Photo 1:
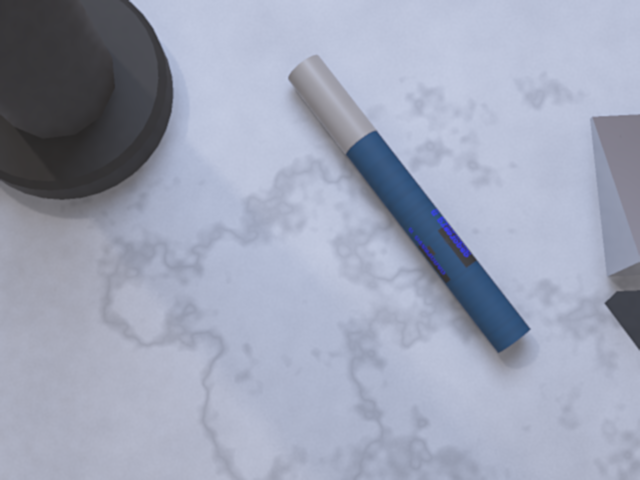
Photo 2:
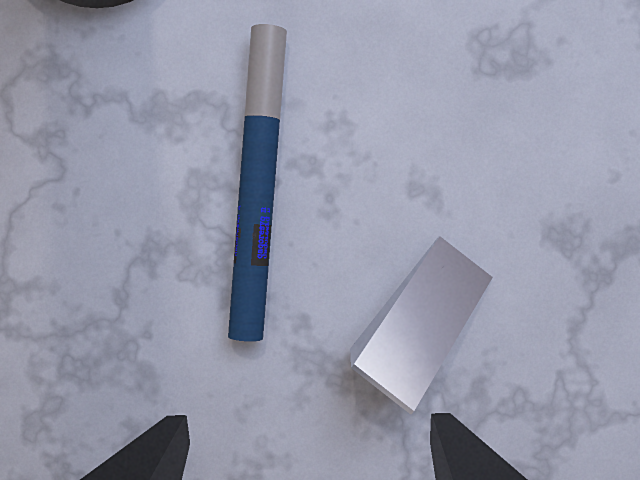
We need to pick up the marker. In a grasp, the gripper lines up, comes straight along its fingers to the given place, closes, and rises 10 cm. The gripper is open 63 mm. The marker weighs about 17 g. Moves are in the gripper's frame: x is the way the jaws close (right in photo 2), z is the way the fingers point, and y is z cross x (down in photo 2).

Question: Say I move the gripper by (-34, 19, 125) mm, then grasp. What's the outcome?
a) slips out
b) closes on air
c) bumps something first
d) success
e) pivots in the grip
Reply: d
